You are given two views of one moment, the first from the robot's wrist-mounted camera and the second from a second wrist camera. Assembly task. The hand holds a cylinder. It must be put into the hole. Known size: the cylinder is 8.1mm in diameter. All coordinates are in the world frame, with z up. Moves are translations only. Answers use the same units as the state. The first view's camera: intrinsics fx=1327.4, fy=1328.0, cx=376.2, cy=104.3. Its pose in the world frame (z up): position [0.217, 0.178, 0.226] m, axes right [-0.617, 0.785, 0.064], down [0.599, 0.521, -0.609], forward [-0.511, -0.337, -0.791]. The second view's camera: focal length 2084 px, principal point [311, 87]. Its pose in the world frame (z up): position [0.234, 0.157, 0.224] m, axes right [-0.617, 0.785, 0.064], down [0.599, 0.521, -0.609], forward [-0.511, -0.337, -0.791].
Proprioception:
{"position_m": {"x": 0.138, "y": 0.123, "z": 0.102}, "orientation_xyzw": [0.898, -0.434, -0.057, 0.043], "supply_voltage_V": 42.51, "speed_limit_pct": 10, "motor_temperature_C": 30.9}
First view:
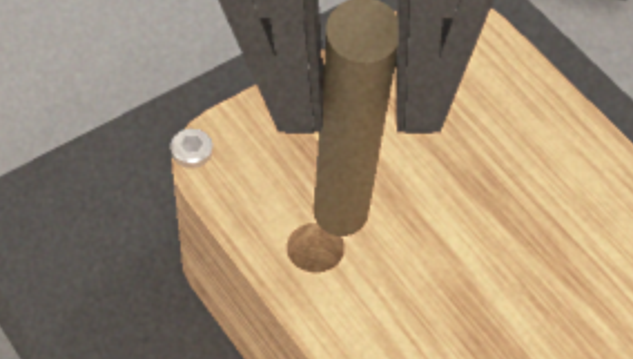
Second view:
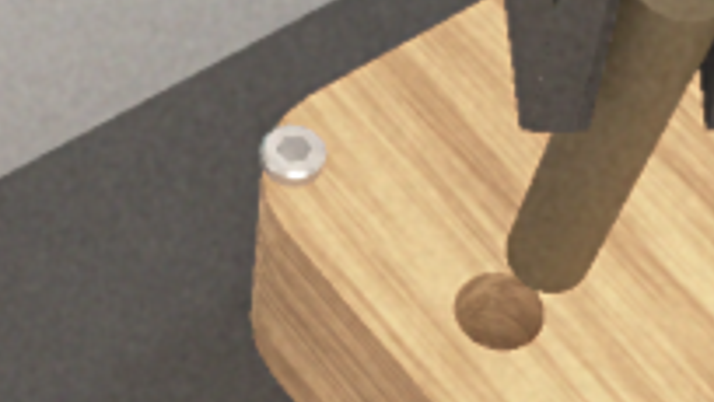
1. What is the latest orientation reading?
[0.898, -0.434, -0.057, 0.043]

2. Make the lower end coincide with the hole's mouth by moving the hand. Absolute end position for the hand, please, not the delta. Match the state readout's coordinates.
{"x": 0.141, "y": 0.121, "z": 0.093}
